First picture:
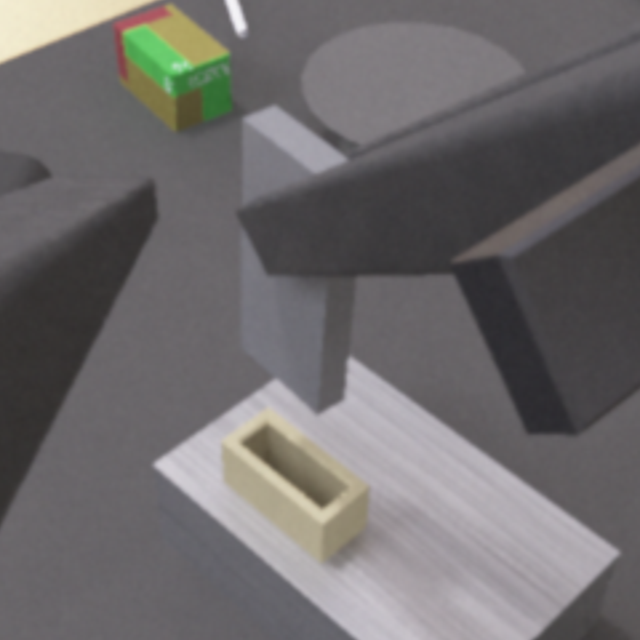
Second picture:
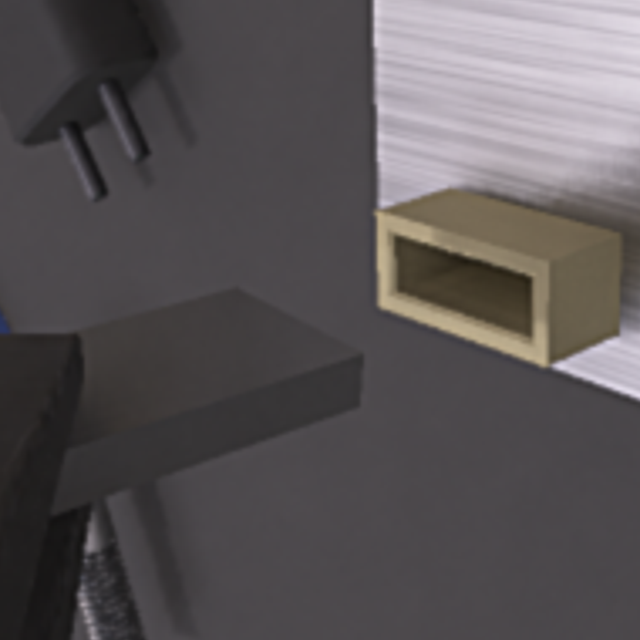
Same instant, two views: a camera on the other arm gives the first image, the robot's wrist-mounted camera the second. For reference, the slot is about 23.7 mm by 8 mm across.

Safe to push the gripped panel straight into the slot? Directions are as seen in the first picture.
Not yet. Tilt the gripped panel's back end 2.3° towards the camera, pivoting on its leading end. Roll it 5.0° counterclockwise, as seen from its back end. Move the gripped panel 1 mm right. Then slide it straight in.
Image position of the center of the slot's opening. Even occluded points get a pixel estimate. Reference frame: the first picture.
(294, 463)
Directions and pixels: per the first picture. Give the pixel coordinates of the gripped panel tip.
(291, 373)
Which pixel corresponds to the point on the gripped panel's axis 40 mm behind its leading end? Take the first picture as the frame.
(301, 196)
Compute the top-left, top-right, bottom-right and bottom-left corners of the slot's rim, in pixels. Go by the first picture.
(239, 441), (268, 420), (351, 485), (322, 508)
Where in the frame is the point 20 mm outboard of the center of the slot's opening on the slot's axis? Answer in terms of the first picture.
(294, 395)
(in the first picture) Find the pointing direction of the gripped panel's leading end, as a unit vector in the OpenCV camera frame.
[-0.09, 0.68, 0.72]
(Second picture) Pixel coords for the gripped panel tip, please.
(297, 344)
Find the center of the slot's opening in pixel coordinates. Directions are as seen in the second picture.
(458, 285)
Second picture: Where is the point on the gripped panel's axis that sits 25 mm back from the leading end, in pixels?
(113, 401)
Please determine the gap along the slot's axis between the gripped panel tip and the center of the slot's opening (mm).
26 mm
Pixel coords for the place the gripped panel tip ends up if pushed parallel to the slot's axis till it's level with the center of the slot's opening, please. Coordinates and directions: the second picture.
(454, 285)
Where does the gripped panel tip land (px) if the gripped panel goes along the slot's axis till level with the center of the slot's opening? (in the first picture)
(291, 461)
